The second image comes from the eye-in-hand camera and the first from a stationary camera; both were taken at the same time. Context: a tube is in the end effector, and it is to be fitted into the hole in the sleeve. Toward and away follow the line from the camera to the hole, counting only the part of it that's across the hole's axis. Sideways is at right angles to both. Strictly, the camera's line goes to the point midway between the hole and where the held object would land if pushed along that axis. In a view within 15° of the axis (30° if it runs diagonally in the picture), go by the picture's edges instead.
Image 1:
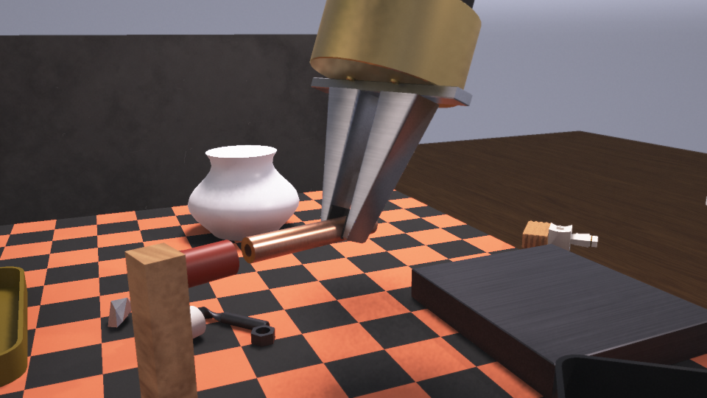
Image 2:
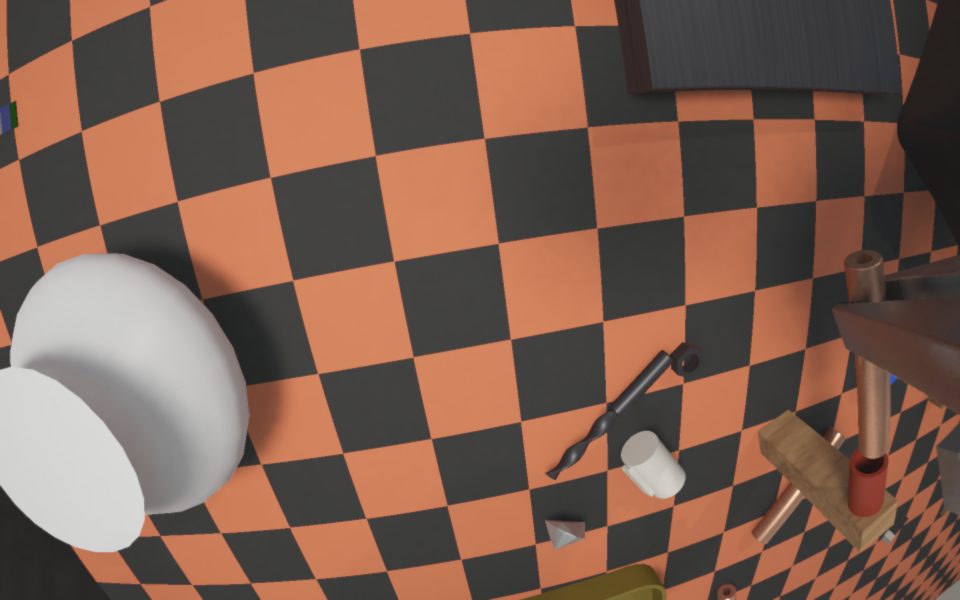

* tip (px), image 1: [247, 250]
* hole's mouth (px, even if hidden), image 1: [230, 257]
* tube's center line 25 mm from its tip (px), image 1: [291, 240]
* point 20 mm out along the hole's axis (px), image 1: [266, 247]
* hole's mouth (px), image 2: [868, 461]
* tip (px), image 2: [873, 446]
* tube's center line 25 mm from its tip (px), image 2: [873, 396]
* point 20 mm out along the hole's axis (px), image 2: [870, 425]
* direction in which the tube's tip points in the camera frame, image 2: [0.43, 0.84, 0.33]
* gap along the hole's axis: 9.2 mm
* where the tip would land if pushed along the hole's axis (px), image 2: [872, 461]
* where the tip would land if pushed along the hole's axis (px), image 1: [230, 254]
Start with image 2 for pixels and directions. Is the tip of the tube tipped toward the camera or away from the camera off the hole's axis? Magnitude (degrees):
1° toward
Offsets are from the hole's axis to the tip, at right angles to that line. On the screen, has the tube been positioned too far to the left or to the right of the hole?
It has been positioned too far to the right.
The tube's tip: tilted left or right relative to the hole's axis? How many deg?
1° right
